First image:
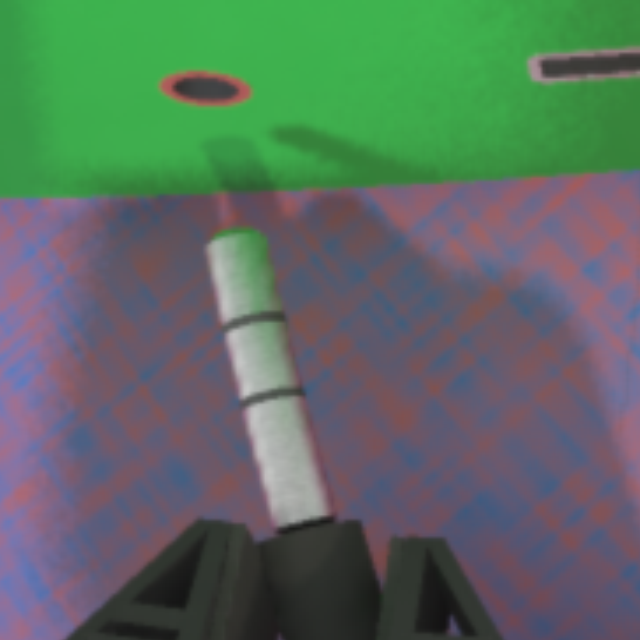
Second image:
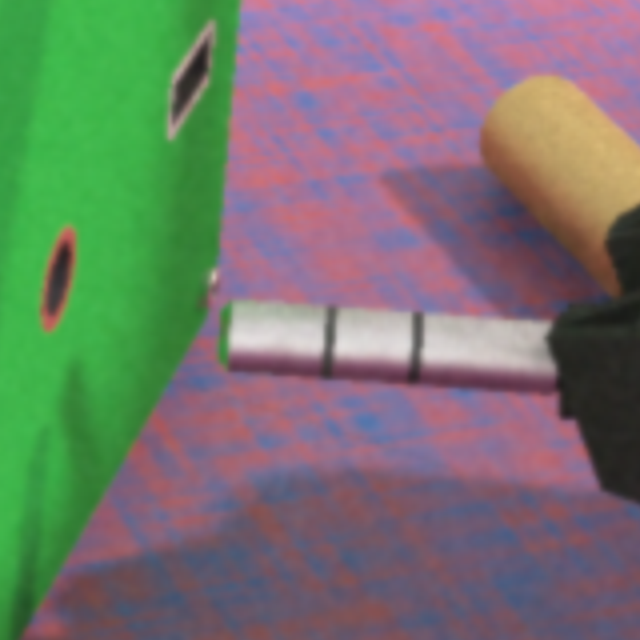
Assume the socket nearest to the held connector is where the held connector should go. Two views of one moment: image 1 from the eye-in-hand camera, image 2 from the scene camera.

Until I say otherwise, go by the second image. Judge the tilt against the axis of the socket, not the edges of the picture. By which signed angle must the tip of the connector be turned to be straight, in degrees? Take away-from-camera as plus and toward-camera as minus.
+12°

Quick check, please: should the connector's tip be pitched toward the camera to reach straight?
No

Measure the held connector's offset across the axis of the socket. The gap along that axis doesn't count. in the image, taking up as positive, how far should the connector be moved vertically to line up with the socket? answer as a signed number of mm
+2 mm

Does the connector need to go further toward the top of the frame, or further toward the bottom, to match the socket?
Further toward the top

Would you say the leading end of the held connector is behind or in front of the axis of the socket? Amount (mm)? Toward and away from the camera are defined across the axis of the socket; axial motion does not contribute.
behind, 4 mm

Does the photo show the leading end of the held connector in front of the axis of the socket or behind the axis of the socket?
behind

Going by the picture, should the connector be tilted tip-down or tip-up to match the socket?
tip-up
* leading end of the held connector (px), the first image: [234, 235]
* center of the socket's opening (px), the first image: [205, 89]
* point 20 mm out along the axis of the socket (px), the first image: [196, 285]
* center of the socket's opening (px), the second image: [58, 279]
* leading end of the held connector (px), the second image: [219, 334]
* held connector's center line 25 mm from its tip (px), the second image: [507, 355]
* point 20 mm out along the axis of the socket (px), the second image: [279, 325]
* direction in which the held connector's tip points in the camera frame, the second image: [-0.99, -0.08, 0.10]
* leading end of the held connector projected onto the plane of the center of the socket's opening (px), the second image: [65, 302]
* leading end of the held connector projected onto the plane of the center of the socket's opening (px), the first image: [239, 101]

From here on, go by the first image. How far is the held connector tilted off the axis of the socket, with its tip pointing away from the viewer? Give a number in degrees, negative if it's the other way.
5

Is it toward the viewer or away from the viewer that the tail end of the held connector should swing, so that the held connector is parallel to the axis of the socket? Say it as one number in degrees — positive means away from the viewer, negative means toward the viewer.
5

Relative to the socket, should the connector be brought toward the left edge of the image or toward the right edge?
It should be brought toward the left edge.
